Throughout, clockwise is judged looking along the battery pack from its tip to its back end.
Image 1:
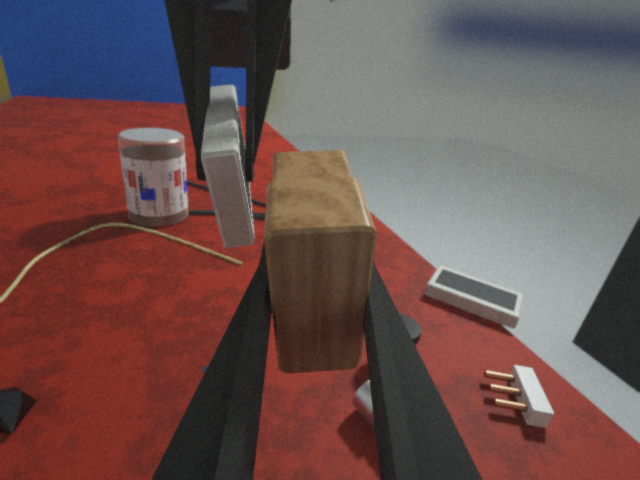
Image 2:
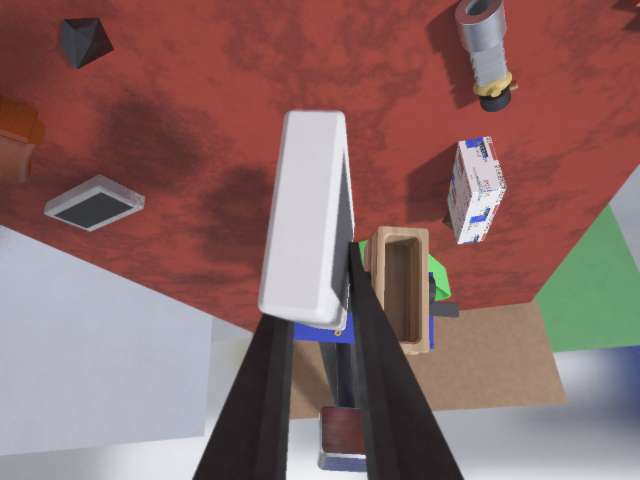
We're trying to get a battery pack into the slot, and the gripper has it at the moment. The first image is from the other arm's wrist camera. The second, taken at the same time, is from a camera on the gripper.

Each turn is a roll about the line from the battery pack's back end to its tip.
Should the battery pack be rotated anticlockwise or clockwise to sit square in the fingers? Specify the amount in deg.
Clockwise, 7.0 degrees
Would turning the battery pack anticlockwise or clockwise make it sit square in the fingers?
Clockwise
